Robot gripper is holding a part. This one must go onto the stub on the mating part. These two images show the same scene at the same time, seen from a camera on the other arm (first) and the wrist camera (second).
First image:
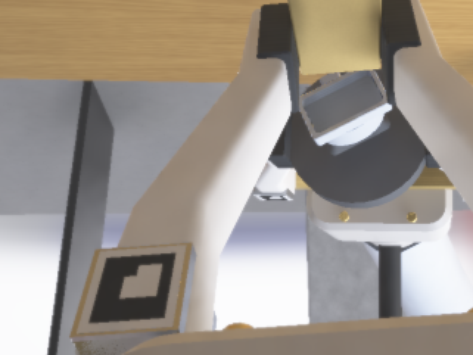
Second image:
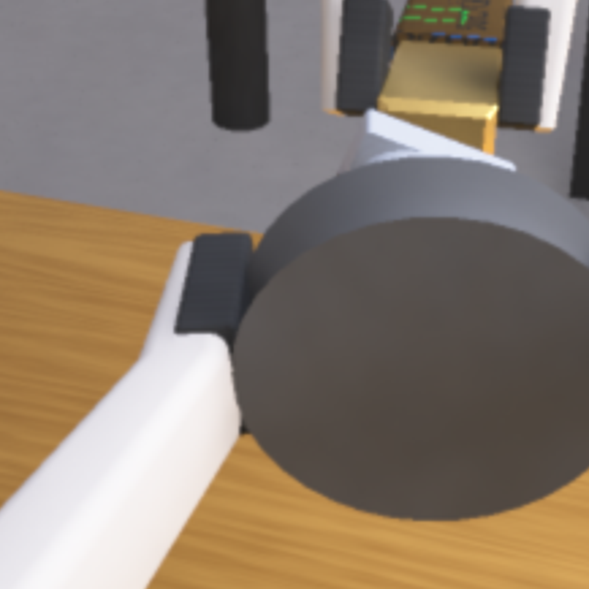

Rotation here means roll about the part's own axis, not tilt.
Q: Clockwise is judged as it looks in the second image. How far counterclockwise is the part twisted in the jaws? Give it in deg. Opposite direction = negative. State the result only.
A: -27.0
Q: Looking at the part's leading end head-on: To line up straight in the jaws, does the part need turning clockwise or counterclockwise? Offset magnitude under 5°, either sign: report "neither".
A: clockwise
